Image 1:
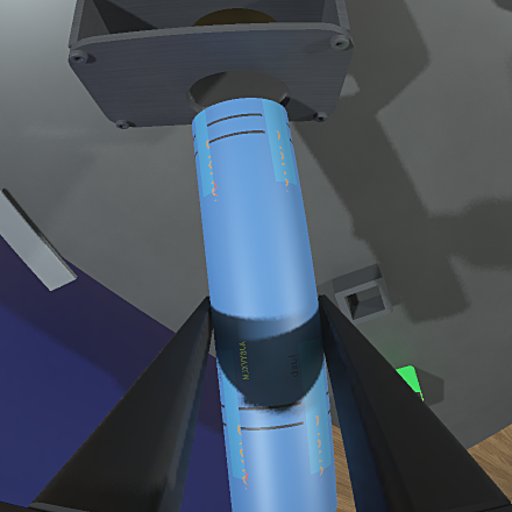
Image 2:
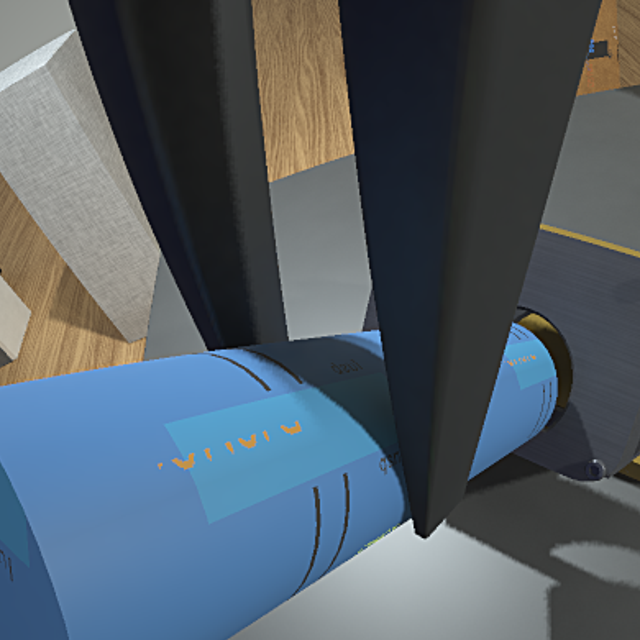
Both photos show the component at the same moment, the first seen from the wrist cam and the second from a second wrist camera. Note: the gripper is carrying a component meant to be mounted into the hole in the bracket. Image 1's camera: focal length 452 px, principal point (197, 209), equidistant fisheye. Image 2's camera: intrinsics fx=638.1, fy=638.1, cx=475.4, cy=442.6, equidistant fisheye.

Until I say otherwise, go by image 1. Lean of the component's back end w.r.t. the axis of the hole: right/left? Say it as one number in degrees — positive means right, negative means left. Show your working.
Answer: Tip at (239, 121)
50 mm back along its center line: (258, 255)
If it were straight, that would be at (241, 256)
The difference has a component of 16.9 px right
At about 2.94 px/mm, that's 16.9 / 2.94 = 5.7 mm
Its back end leans asin(5.7 / 50) = 7° that way, so its tip points left
Final answer: +7
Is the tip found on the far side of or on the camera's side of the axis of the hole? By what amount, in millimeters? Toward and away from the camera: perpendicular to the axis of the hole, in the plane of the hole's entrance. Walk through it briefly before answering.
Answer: Image 1: tip at (239, 121), hole at (238, 98)
Image 2: tip at (494, 384), hole at (510, 374)
Let g be the gap along the axis, d the offset away from image 1's camera, and s the offset to the right in image 1
s ≈ 0.2 mm
In image 1 it looks 8.8 mm out along the axis: 0.88 g + 0.48 d = 8.8
In image 2 it looks 2.1 mm across the axis (down is positive): 0.86 d + 0.51 s = 2.1
Solving: g = 8.7 mm, d = 2.3 mm
Final answer: 2.3 mm to the far side
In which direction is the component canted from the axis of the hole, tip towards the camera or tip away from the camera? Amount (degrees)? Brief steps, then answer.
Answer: If it were straight, the component would be seen about 64° from end-on
It's seen about 64° from end-on
Its back end leans 64 - 64 = 0°
Final answer: 0°
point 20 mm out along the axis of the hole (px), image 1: (239, 147)
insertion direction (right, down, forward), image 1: [0.01, -0.97, 0.25]
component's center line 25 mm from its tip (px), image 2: (457, 397)
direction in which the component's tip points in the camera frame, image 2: [0.38, -0.21, 0.90]
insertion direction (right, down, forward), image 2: [0.48, -0.17, 0.86]
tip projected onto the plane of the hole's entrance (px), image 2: (508, 381)
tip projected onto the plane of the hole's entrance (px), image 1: (239, 101)
